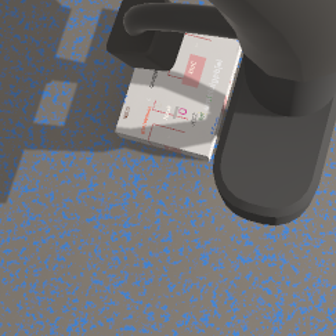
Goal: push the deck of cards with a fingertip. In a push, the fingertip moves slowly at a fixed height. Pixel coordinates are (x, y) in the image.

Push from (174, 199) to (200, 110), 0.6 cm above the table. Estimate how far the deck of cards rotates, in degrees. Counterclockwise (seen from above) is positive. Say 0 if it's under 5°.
10
